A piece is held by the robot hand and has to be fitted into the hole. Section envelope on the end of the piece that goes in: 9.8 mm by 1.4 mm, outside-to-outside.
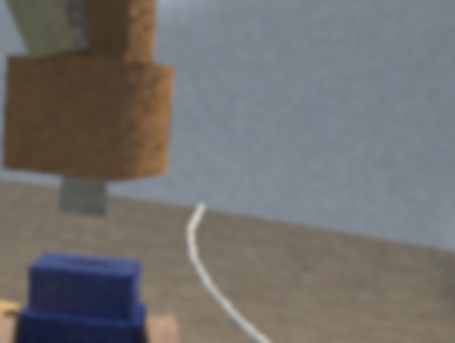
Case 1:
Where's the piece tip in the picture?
x=83, y=213

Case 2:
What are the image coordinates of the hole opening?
x=86, y=262

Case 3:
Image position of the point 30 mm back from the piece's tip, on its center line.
x=93, y=52

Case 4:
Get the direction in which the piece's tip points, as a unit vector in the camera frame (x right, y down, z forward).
[-0.06, 0.97, 0.24]

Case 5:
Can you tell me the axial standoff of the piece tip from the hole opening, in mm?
9.0 mm

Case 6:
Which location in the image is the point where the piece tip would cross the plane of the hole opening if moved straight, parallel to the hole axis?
x=81, y=260

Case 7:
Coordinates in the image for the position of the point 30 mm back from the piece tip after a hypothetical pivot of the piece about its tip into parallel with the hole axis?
x=89, y=52

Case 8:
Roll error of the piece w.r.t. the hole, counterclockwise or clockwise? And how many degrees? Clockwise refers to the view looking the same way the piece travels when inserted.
Hard to tell from this view: probably between 29° clockwise and 1° clockwise. A closer look or another angle would help.

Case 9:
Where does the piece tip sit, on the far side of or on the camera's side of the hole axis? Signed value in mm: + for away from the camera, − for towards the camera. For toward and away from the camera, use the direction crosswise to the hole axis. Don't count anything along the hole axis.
1.4
